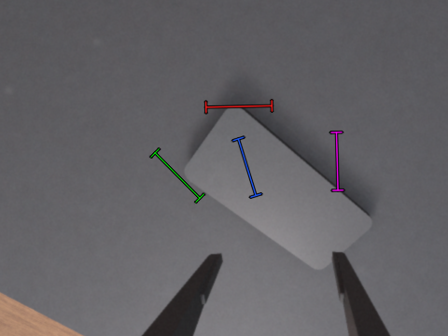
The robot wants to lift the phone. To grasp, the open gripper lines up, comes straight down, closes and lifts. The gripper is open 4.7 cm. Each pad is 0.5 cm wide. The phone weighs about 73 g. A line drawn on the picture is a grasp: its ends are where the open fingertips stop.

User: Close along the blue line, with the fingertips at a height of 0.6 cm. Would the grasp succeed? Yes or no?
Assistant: No
